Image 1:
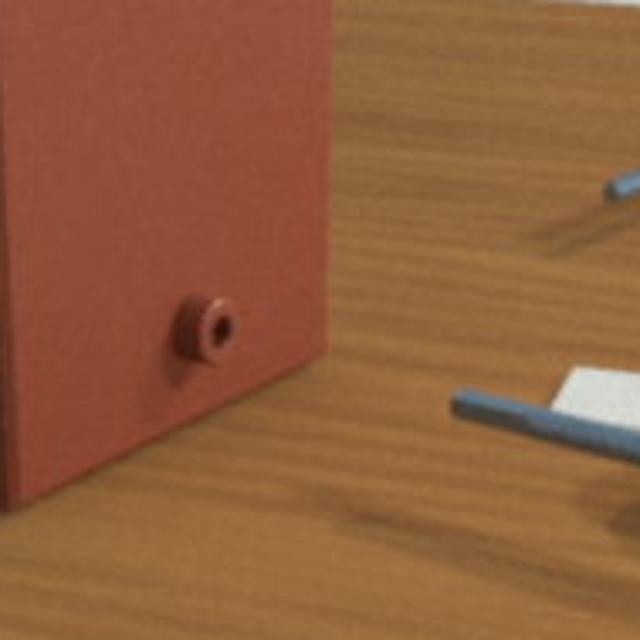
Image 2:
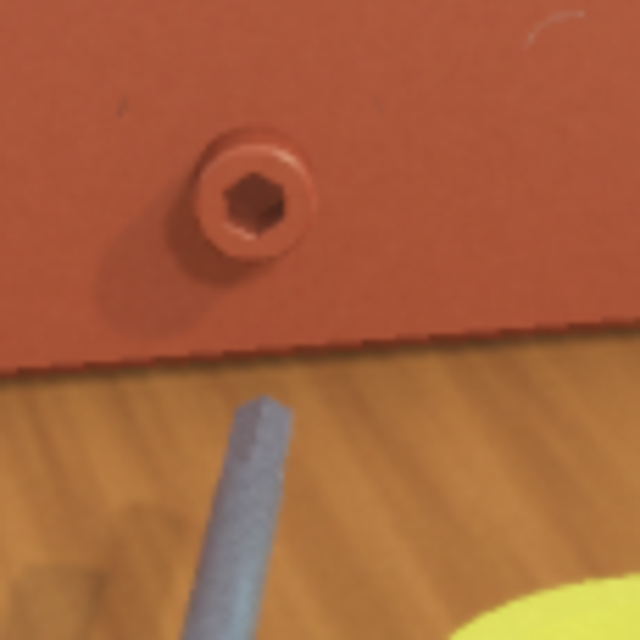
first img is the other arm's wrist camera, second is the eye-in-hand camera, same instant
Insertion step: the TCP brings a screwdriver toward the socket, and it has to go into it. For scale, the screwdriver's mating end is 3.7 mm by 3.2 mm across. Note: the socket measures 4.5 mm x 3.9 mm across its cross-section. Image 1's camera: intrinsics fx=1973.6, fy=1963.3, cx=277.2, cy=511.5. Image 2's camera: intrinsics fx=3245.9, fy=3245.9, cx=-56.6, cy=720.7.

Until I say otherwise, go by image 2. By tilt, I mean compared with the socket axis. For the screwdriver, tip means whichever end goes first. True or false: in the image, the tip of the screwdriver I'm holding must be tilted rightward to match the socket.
False
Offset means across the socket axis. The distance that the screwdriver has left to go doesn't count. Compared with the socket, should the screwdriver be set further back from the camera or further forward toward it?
Further forward
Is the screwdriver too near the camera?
No
